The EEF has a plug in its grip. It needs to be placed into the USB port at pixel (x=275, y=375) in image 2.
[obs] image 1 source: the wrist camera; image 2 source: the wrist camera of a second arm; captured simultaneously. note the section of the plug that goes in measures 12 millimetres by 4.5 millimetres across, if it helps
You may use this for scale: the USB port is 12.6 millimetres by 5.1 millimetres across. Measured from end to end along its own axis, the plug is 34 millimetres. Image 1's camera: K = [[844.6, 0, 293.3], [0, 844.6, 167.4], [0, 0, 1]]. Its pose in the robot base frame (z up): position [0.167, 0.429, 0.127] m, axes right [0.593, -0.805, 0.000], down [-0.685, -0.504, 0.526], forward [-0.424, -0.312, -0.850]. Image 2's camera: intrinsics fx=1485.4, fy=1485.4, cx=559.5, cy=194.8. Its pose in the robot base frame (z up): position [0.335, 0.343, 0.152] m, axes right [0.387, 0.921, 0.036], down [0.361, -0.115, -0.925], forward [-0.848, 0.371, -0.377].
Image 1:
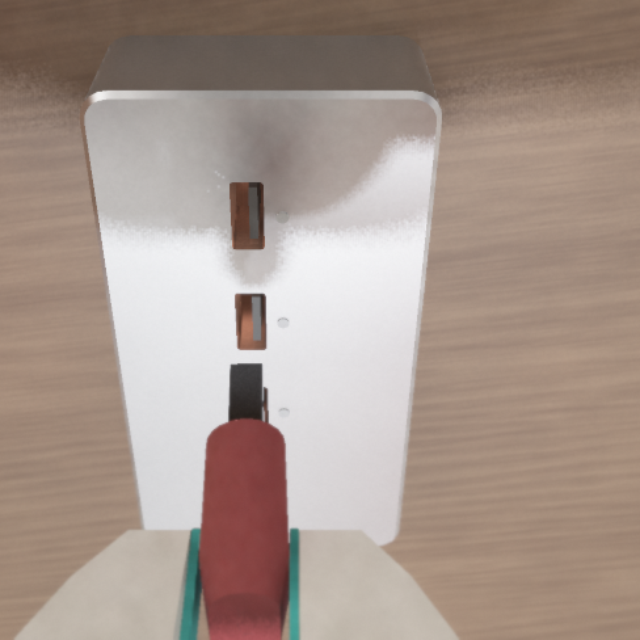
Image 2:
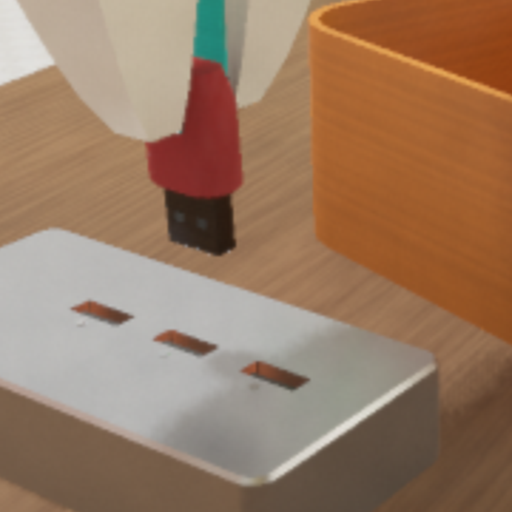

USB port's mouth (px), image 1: [247, 216]
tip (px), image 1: [247, 392]
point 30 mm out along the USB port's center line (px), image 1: [236, 356]
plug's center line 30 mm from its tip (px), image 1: [245, 596]
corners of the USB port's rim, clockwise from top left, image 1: [229, 182], [263, 182], [264, 249], [232, 249]
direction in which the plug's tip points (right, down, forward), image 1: [-0.04, -0.53, 0.85]
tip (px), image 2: [202, 245]
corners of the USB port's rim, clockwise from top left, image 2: [238, 371], [257, 359], [312, 379], [293, 391]
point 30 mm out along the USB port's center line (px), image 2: [268, 220]
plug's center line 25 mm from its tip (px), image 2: [189, 112]
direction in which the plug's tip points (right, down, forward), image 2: [-0.01, 0.91, 0.40]
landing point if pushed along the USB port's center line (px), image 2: [209, 353]
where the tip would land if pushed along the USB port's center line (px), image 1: [253, 292]

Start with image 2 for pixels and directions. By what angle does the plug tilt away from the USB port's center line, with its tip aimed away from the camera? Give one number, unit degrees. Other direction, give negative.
1

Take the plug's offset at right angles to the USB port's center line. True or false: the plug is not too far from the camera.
False

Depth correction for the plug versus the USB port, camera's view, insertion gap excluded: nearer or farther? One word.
nearer

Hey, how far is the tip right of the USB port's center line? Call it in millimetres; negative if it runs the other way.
-11.4

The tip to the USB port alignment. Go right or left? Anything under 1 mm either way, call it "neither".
right
